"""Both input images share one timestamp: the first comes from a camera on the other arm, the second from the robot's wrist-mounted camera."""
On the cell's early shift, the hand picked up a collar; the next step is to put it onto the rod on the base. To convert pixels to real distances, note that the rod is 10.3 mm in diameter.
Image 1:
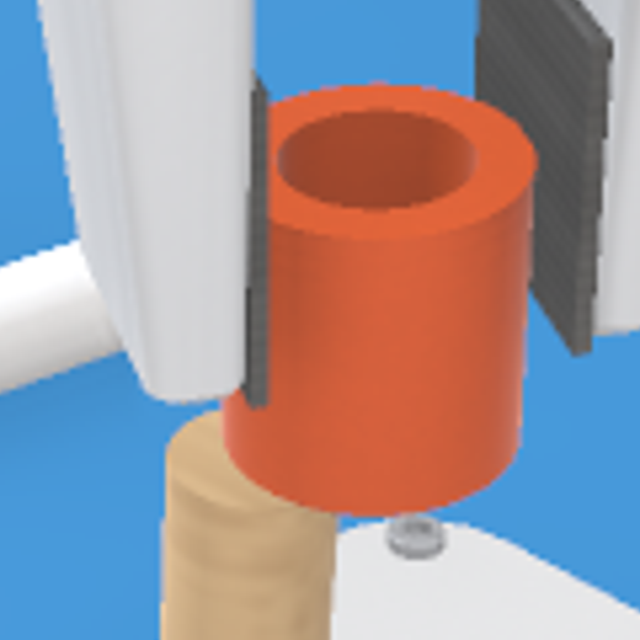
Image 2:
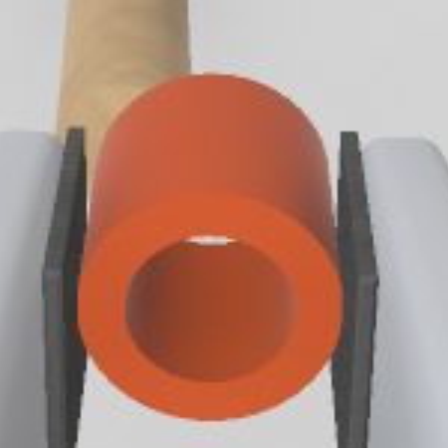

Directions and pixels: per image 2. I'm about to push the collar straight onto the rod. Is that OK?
Not yet. Swing the collar's tail end 2.2° right, pivoting on its leading end. Shift the collar 6 mm left and 2 mm toward the camera. Then slide it straight on.
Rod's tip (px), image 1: (254, 456)
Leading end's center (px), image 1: (370, 434)
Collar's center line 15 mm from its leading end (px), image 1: (375, 213)
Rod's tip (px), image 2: (124, 148)
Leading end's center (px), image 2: (212, 178)
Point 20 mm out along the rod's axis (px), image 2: (120, 294)
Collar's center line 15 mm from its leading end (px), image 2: (210, 283)
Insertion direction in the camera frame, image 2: [-0.01, -0.48, 0.88]
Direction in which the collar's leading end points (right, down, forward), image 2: [0.02, -0.46, 0.89]
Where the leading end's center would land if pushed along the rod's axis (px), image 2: (211, 167)
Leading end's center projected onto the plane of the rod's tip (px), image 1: (368, 458)
